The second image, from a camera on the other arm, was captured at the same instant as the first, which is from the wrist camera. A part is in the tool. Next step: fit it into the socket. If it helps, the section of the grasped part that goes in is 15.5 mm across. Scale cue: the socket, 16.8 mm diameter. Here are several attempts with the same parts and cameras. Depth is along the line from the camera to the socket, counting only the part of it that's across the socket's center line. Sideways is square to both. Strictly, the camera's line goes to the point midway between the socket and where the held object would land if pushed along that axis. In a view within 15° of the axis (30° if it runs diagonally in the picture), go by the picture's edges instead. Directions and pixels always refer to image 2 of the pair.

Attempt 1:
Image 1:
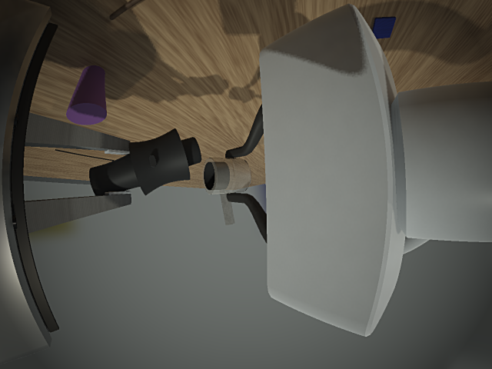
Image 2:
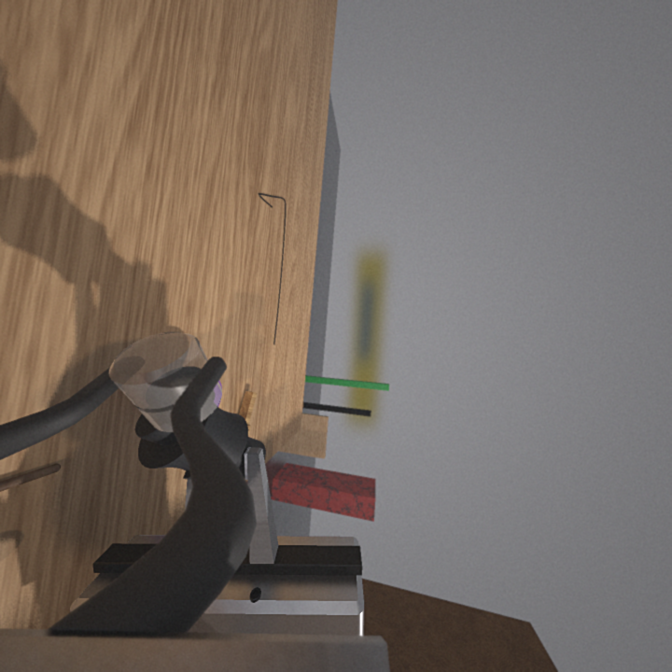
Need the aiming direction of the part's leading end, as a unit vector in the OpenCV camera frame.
[-0.29, -0.64, -0.71]

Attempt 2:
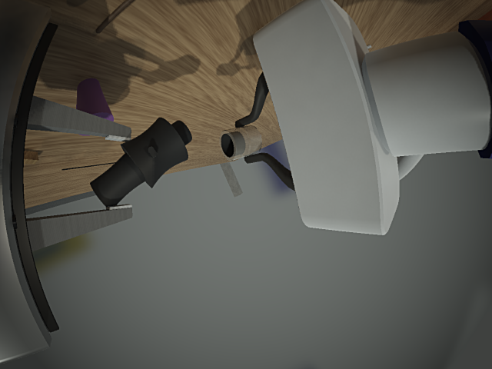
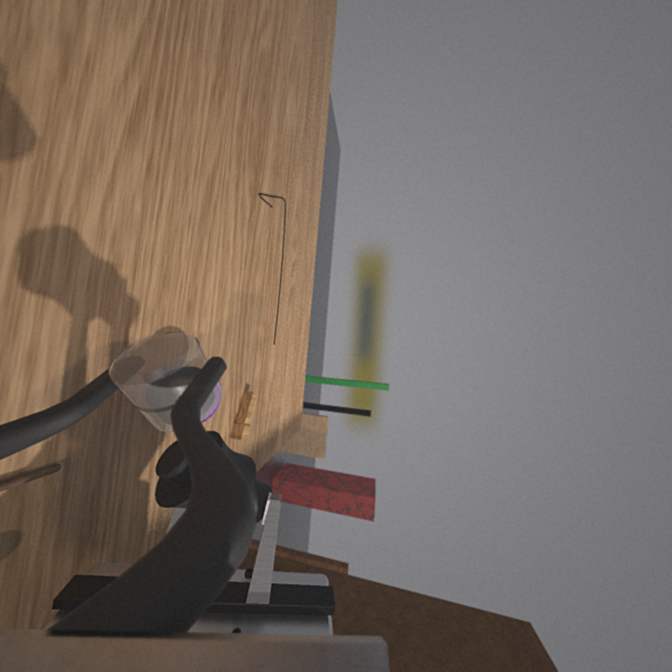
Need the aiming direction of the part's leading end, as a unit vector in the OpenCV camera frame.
[-0.35, -0.74, -0.57]
